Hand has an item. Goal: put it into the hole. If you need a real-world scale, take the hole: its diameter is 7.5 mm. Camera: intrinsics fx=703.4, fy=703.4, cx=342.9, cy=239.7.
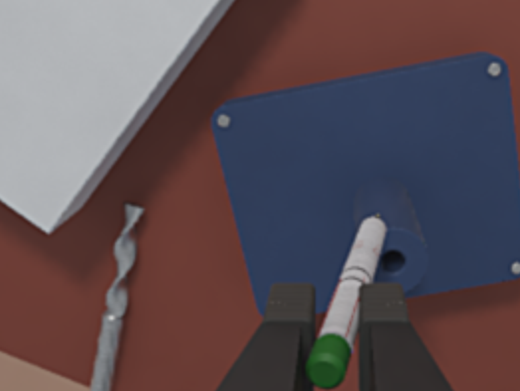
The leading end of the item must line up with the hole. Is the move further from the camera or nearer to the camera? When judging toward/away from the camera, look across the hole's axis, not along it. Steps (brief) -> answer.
Leading end at (377, 215), hole at (393, 262)
Gap along the axis ≈ 2.1 mm
Pushed straight in, it lands at (377, 213)
Its miss has a component of 50.4 px nearer to the camera
Scale that way ≈ 3.06 px/mm
Offset = 50.4 / 3.06 = 16.5 mm
Answer: Further
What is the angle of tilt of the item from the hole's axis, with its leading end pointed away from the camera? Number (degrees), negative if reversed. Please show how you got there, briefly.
Leading end at (377, 215)
50 mm back along its center line: (357, 275)
If it were straight, that would be at (387, 279)
The difference has a component of 7.9 px nearer to the camera
At about 3.95 px/mm, that's 7.9 / 3.95 = 2.0 mm
Its rear end leans asin(2.0 / 50) = 2° that way, so its leading end points further from the camera
Answer: +2
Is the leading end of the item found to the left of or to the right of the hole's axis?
Left
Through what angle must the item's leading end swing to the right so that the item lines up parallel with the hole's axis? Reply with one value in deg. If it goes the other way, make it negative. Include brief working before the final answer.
Leading end at (377, 215)
50 mm back along its center line: (357, 275)
If it were straight, that would be at (387, 279)
The difference has a component of 29.0 px to the left
At about 4.27 px/mm, that's 29.0 / 4.27 = 6.8 mm
Its rear end leans asin(6.8 / 50) = 8° that way, so its leading end points to the right
Answer: -8
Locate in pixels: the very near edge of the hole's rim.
(391, 251)
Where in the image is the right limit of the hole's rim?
(404, 260)
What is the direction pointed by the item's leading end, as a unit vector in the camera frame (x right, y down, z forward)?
[0.14, -0.31, 0.94]
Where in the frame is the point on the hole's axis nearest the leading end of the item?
(393, 264)
